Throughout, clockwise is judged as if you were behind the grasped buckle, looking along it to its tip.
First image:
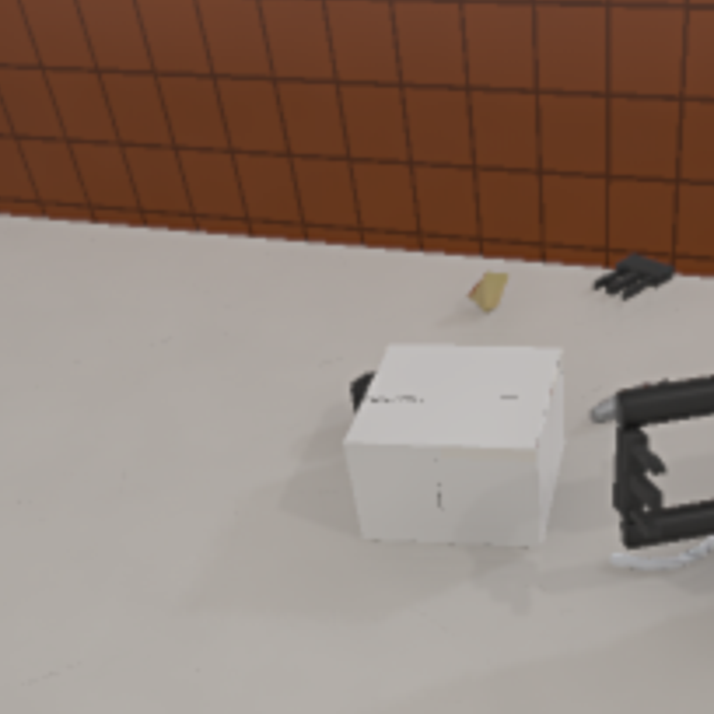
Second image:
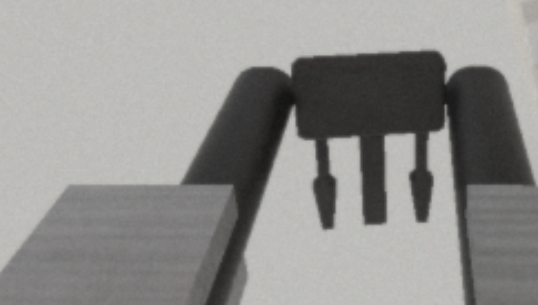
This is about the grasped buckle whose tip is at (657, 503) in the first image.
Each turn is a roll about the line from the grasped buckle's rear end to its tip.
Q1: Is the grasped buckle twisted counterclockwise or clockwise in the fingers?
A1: counterclockwise
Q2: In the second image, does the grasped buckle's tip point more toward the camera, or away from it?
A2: away
